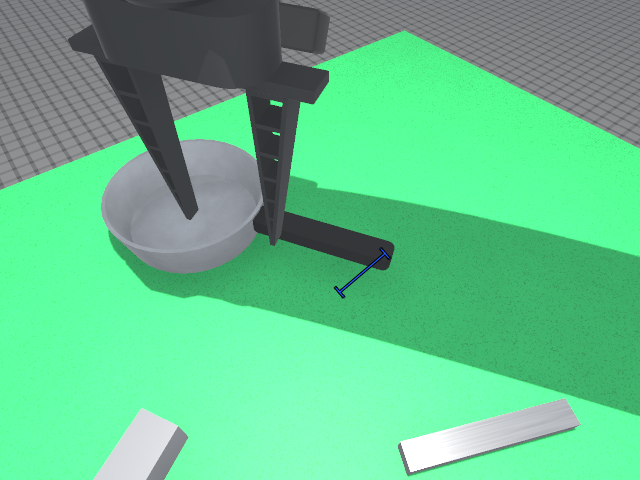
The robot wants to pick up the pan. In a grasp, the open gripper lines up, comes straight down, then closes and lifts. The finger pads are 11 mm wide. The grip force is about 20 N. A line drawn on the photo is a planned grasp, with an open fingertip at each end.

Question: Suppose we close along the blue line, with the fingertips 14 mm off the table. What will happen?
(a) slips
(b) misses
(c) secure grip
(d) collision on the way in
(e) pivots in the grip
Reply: e

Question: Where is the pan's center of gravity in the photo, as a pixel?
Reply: [200, 212]
